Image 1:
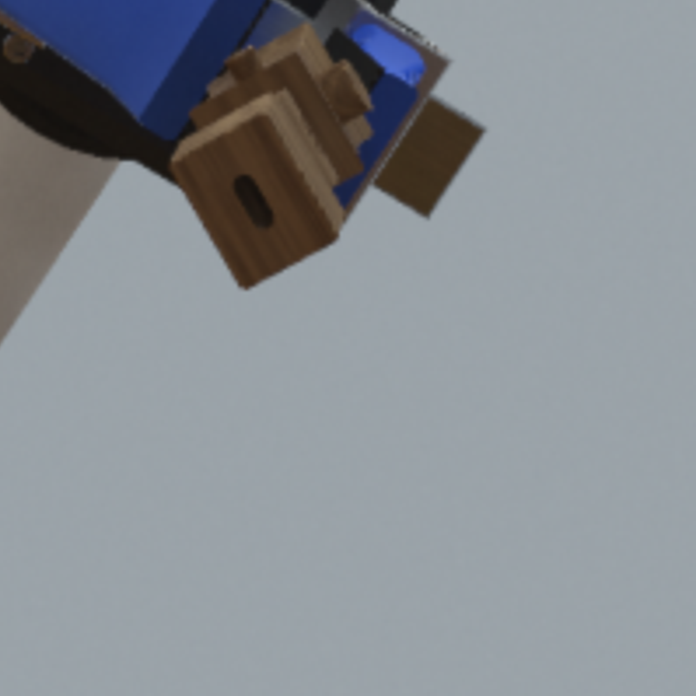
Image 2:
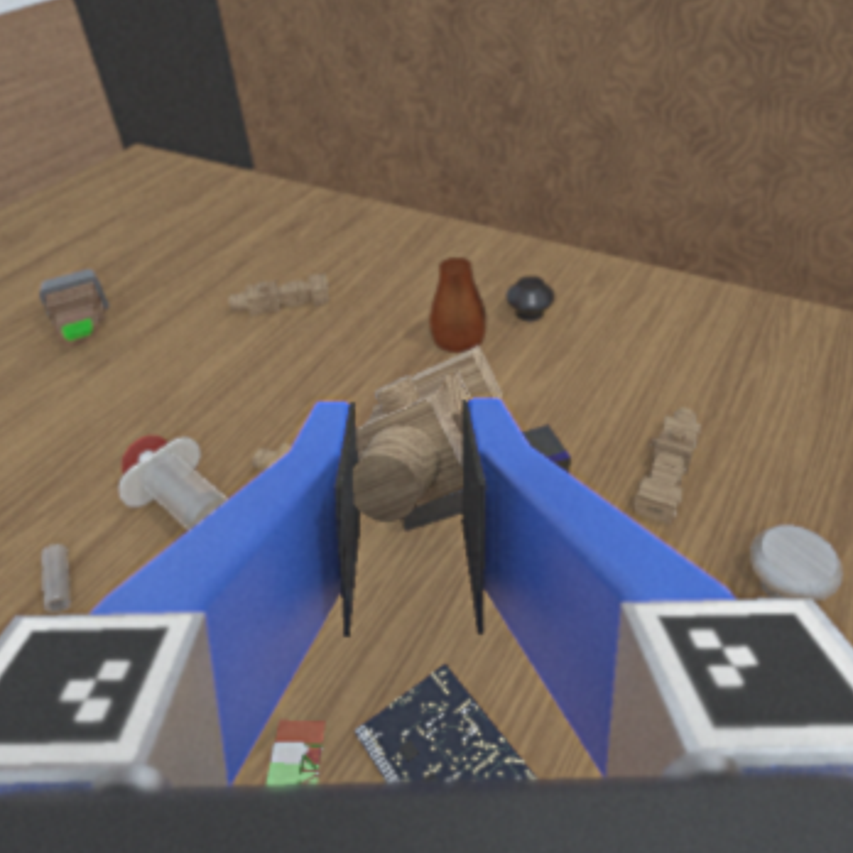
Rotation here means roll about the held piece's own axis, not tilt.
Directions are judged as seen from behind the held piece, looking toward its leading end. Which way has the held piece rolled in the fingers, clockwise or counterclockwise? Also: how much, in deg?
25° counterclockwise
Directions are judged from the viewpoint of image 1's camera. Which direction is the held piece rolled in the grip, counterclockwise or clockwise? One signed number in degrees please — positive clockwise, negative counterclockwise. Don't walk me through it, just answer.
25
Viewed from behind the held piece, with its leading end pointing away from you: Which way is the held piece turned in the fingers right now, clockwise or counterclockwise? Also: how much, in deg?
25° counterclockwise
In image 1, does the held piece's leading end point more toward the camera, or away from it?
toward
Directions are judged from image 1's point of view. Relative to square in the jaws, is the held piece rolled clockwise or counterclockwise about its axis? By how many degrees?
25° clockwise
